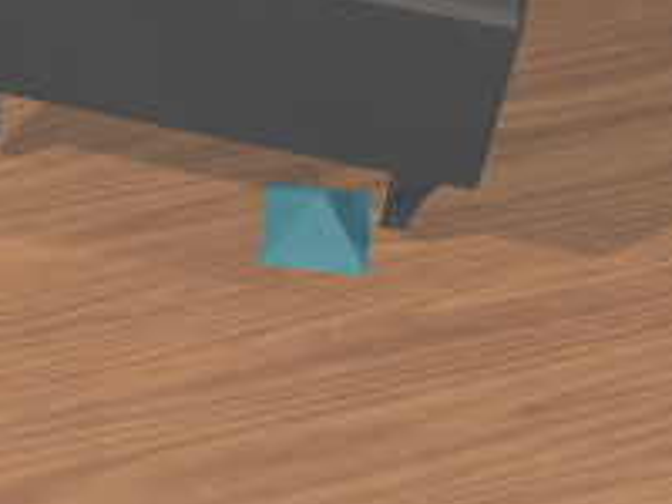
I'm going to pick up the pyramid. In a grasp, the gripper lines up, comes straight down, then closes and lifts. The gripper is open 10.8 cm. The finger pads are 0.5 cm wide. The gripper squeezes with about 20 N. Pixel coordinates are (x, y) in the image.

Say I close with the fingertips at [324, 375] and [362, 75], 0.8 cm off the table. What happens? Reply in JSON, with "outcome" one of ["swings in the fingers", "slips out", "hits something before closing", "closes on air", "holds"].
{"outcome": "slips out"}
